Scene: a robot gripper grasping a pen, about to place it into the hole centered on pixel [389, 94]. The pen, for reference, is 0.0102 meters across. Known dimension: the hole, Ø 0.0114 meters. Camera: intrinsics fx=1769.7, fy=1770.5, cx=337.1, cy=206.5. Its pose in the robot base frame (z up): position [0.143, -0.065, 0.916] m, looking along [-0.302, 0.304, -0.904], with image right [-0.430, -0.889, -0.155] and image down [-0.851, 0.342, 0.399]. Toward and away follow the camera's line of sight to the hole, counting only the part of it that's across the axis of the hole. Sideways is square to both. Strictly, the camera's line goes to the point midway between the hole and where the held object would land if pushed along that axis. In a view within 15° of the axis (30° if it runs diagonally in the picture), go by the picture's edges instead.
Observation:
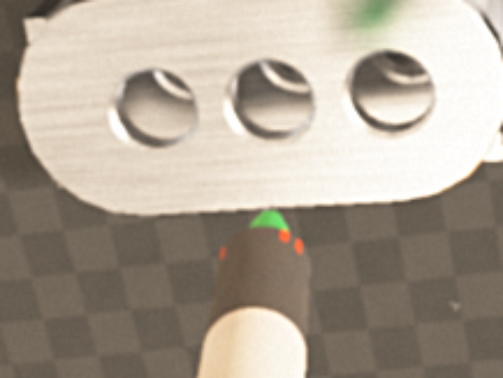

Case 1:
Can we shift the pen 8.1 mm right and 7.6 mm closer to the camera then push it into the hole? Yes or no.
No. Tilt the pen's rear end 7° left and 4° farther from the camera, pivoting on its leading end. Then make that move, and slide it straight in.
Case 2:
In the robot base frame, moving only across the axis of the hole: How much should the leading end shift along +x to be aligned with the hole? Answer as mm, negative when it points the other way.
-0.8
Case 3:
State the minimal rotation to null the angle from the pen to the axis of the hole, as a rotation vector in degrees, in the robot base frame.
[-8, 3, 0]
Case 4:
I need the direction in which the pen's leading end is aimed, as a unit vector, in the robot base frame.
[0.05, 0.13, -0.99]
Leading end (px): (271,208)
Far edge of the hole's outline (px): (373,131)
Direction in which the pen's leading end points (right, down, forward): [0.01, -0.39, 0.92]
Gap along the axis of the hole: 29.9 mm
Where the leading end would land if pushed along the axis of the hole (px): (313,119)
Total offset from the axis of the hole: 11.1 mm
